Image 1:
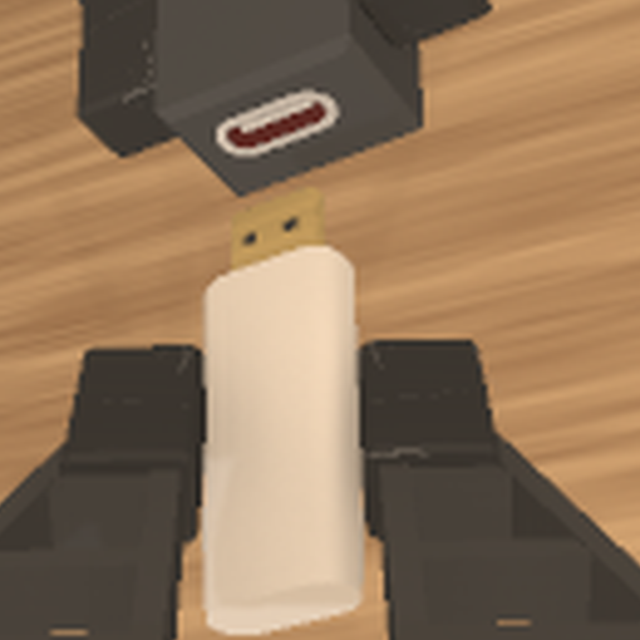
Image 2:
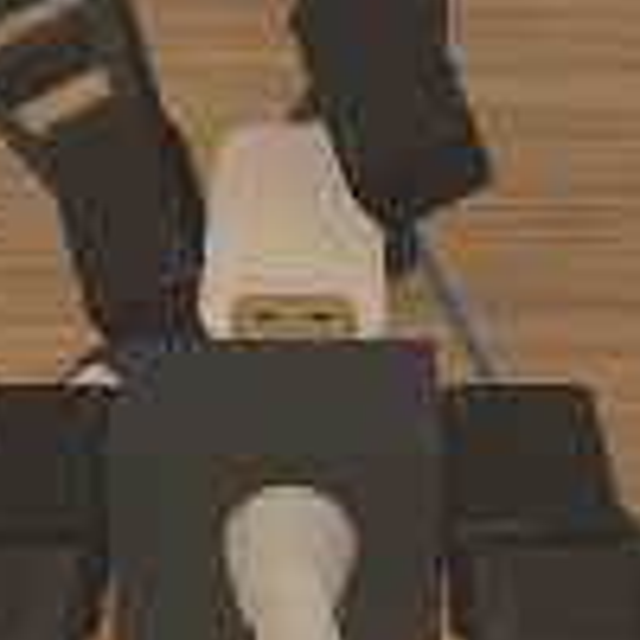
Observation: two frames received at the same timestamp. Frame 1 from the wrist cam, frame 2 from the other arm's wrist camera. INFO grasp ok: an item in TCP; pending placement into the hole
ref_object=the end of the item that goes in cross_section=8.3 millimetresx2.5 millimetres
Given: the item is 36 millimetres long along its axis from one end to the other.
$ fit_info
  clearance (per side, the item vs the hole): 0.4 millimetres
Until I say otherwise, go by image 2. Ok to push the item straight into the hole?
Yes. It's lined up and straight, so slide it straight in.

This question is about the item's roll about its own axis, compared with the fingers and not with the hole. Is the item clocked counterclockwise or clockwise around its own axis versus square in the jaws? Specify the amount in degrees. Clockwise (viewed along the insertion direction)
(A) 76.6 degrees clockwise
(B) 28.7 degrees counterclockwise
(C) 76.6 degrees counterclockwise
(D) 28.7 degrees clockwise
B
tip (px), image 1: (277, 206)
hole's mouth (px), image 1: (276, 124)
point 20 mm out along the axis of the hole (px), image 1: (279, 327)
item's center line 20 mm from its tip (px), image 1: (280, 421)
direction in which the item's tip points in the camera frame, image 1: [-0.02, -0.88, 0.48]
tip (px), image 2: (292, 356)
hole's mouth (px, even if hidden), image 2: (291, 414)
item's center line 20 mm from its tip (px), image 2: (294, 236)
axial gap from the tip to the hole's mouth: 8.4 mm
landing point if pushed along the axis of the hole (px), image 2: (291, 415)
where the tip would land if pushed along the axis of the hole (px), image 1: (276, 124)
